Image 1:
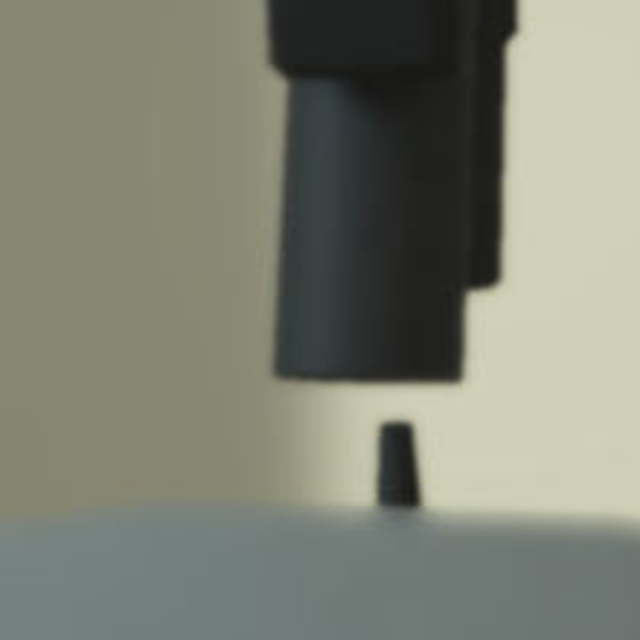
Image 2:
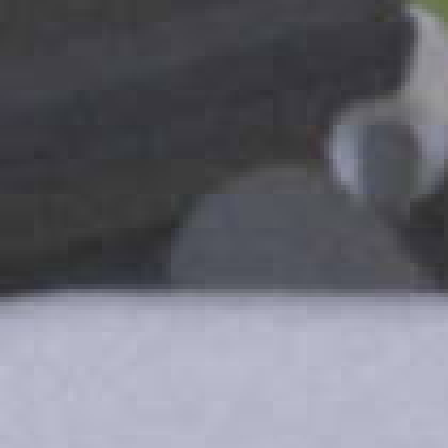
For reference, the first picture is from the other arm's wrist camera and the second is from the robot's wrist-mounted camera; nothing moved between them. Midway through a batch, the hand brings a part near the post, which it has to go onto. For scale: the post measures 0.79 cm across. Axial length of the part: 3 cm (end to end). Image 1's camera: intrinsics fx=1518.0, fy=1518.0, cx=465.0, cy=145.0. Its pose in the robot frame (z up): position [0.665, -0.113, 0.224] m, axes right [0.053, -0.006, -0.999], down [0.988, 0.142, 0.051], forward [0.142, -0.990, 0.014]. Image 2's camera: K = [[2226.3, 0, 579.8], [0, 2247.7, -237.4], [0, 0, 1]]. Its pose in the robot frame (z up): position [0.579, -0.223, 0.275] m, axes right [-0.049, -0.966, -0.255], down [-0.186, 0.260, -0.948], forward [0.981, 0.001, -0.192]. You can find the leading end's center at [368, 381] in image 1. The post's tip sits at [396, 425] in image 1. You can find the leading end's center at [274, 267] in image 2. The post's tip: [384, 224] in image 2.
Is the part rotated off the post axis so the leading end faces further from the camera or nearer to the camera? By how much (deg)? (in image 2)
Further, 5°

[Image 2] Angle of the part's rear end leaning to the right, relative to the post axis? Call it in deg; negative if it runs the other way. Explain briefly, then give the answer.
Leading end at [274, 267]
10 mm back along its center line: [326, 342]
If it were straight, that would be at [258, 356]
The difference has a component of 66.2 px to the right
At about 20.46 px/mm, that's 66.2 / 20.46 = 3.2 mm
Its rear end leans asin(3.2 / 10) = 19° that way, so its leading end points to the left
Answer: 19

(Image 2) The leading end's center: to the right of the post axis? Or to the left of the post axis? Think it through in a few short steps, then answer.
Leading end at [274, 267], post at [384, 224]
Gap along the axis ≈ 4.6 mm
Pushed straight on, it lands at [280, 231]
Its miss has a component of 102.4 px to the left
Scale that way ≈ 18.11 px/mm
Offset = 102.4 / 18.11 = 5.7 mm
Answer: Left

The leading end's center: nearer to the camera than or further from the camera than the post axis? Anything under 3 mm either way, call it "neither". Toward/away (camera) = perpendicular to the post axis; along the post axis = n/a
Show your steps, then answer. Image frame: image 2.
Image 2: leading end at [274, 267], post at [384, 224]
Image 1: leading end at [368, 381], post at [396, 425]
Let g be the gap along the axis, d the offset away from image 2's camera, and s the offset to the right in image 2
s ≈ -5.7 mm
In image 2 it looks 2.6 mm out along the axis: 0.4 g + 0.91 d + 0.05 s = 2.6
In image 1 it looks 2.6 mm out along the axis: 0.95 g - 0.14 d + 0.28 s = 2.6
Solving: g = 4.6 mm, d = 1.2 mm
Answer: neither

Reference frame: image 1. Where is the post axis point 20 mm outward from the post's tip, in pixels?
[385, 114]

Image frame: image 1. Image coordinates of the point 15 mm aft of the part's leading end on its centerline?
[378, 135]

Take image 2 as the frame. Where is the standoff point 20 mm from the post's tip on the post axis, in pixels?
[371, 401]

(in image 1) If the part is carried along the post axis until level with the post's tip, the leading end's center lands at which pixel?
[371, 456]

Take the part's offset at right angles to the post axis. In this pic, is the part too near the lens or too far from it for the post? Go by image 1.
Too near

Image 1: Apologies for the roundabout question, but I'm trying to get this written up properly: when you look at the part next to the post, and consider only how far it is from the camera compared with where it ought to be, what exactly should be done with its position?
Move it farther from the camera
